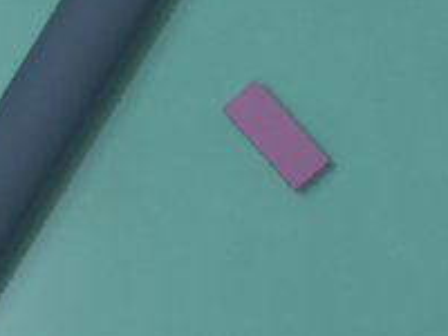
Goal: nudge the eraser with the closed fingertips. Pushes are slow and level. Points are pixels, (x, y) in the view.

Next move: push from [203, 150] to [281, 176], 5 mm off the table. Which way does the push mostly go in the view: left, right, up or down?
right

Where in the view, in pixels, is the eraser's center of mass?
[275, 135]

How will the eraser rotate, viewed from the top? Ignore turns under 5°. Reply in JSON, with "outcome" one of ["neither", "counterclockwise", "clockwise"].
{"outcome": "counterclockwise"}
